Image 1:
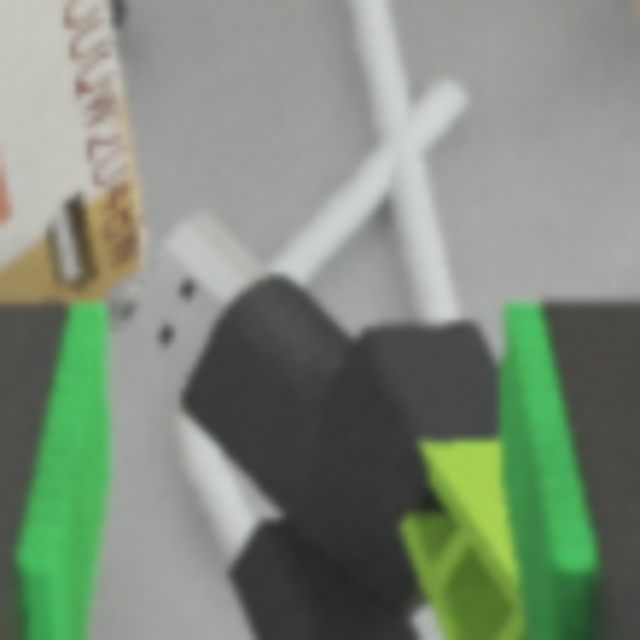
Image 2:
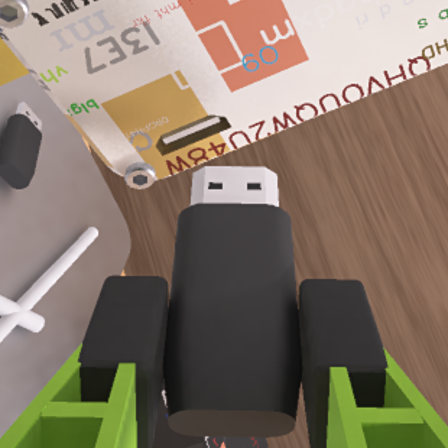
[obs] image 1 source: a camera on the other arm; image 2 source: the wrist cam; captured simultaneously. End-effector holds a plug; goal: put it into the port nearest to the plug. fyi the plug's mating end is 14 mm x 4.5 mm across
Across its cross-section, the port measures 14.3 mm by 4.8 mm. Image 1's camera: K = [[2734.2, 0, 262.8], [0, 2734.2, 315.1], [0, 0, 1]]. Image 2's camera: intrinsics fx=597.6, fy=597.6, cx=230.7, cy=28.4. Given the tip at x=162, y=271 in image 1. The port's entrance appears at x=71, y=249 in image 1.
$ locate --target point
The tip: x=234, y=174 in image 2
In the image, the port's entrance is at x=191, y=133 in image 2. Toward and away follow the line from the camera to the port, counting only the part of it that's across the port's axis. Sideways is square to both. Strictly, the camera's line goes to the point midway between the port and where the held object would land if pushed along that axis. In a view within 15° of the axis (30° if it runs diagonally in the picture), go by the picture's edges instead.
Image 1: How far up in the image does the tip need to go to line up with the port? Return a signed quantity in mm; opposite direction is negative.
-4.1
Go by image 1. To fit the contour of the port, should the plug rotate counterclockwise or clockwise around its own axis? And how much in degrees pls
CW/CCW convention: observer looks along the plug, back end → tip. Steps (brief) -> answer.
Across its tip, its midline runs from x=145, y=280 to x=179, y=263
Matched to the port, that would run from x=143, y=286 to x=181, y=257
So it's rolled about 24° clockwise
Answer: 24° counterclockwise
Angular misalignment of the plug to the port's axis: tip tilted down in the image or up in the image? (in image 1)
up
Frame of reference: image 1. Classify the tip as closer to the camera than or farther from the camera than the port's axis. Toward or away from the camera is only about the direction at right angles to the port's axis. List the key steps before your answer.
Image 1: tip at x=162, y=271, port at x=71, y=249
Image 2: tip at x=234, y=174, port at x=191, y=133
Let g be the gap along the axis, d the offset away from image 1's camera, and s the offset downward in image 1
s ≈ -4.1 mm
In image 1 it looks 7.4 mm out along the axis: 0.86 g + 0.5 d = 7.4
In image 2 it looks 6.6 mm across the axis (right is positive): -0.74 d - 0.68 s = 6.6
Solving: g = 11.6 mm, d = -5.2 mm
Answer: closer
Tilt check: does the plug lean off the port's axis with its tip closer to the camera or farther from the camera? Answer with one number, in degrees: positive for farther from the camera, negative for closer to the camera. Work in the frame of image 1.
-8
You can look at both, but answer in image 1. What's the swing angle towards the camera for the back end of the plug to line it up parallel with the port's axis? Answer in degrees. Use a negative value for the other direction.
8
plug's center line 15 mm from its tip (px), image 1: x=275, y=385
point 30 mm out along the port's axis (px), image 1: x=288, y=447
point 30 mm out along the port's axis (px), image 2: x=204, y=279
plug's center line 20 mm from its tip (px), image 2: x=233, y=286
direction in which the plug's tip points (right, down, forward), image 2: [0.02, -0.59, 0.81]
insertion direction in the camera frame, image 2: [-0.12, -0.54, 0.83]
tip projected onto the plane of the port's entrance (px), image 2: x=227, y=127
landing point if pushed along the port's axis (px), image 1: x=79, y=196
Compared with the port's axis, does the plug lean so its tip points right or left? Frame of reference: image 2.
right
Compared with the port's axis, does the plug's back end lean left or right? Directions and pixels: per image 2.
left
